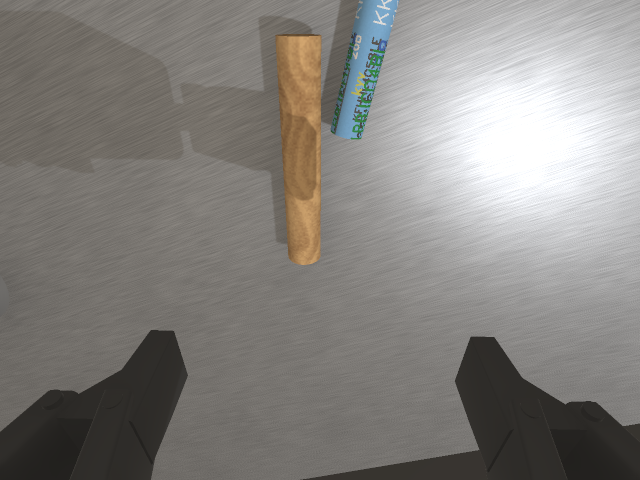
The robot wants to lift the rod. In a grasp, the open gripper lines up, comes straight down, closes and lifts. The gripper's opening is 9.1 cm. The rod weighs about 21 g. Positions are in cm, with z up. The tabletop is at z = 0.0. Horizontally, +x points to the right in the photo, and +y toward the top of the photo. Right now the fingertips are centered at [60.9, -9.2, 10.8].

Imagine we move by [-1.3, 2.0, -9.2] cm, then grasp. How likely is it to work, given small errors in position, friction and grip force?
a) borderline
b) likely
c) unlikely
a

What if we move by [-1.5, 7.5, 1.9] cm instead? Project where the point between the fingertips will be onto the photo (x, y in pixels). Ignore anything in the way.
[227, 150]

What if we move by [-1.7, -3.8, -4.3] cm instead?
[287, 335]

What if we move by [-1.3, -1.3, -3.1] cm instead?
[291, 317]

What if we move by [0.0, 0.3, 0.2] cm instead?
[321, 356]
